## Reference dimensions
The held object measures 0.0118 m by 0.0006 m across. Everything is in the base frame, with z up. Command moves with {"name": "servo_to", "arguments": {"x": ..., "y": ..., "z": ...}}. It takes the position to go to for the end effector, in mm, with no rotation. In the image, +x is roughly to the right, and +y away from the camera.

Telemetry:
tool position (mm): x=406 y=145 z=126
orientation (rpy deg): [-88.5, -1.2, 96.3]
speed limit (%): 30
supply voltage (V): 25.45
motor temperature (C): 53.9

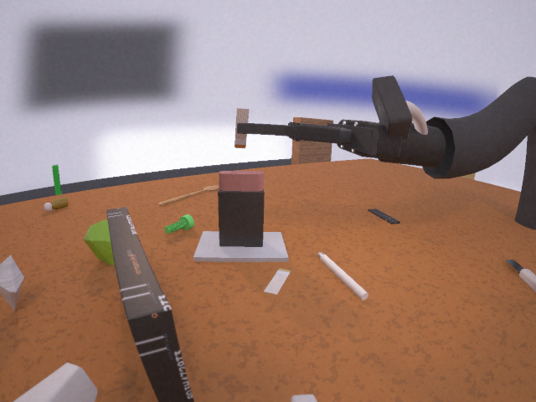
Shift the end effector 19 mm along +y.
{"name": "servo_to", "arguments": {"x": 406, "y": 164, "z": 126}}
